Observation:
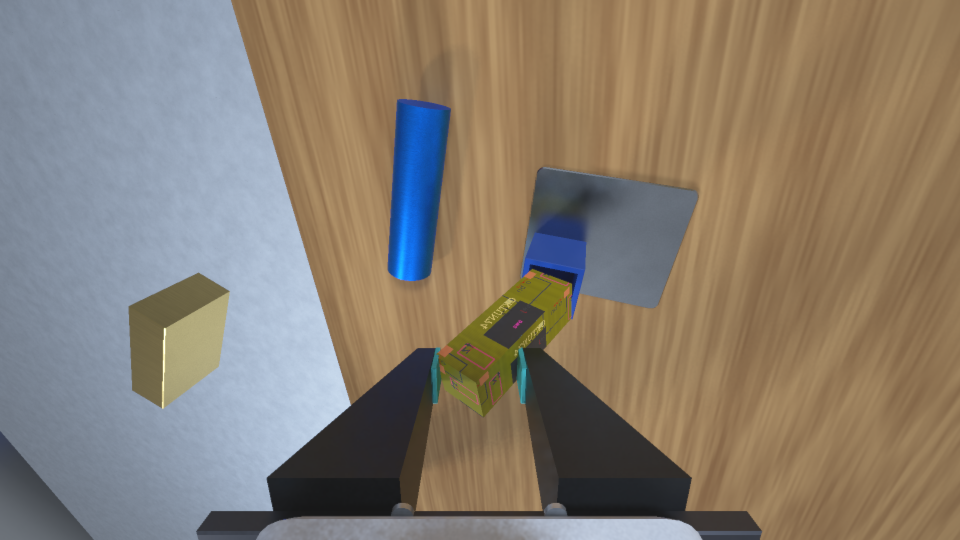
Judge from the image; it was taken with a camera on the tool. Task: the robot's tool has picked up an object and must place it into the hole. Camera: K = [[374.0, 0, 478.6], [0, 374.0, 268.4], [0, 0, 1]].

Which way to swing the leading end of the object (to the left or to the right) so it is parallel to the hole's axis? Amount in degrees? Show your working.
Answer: Leading end at x=551, y=293
50 mm back along its center line: x=489, y=356
If it were straight, that would be at x=539, y=354
The difference has a component of 50.6 px to the left
At about 2.4 px/mm, that's 50.6 / 2.4 = 21.1 mm
Its back end leans asin(21.1 / 50) = 25° that way, so its leading end points to the right
=> Left, 25 deg
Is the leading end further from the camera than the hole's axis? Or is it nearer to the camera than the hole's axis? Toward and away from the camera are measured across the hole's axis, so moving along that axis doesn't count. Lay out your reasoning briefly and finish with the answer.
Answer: Leading end at x=551, y=293, hole at x=549, y=289
Gap along the axis ≈ 15.9 mm
Pushed straight in, it lands at x=554, y=279
Its miss has a component of 10.6 px nearer to the camera
Scale that way ≈ 1.58 px/mm
Offset = 10.6 / 1.58 = 6.7 mm
=> Nearer
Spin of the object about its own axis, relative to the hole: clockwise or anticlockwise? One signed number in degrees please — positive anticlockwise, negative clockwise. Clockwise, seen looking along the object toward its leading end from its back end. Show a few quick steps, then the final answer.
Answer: Across its leading end, its midline runs from x=533, y=286 to x=571, y=301
Matched to the hole, that would run from x=533, y=284 to x=571, y=304
So it's rolled about 7° anticlockwise
=> +7
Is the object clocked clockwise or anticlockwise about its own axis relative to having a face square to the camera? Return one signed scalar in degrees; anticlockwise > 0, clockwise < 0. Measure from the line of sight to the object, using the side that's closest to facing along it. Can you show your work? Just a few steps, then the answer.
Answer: Across its leading end, its midline runs from x=533, y=286 to x=571, y=301
Square to the camera, that would run from x=535, y=278 to x=568, y=309
So it's rolled about 33° anticlockwise
=> +33
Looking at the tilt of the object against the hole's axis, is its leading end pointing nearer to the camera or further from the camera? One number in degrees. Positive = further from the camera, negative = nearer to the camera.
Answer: -16
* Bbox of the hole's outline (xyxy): [522, 264, 577, 314]
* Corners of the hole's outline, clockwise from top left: x=529, y=264, x=577, y=273, x=568, y=314, x=522, y=303
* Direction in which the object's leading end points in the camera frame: [0.65, -0.51, 0.56]
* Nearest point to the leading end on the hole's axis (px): x=546, y=304
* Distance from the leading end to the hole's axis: 6.9 mm
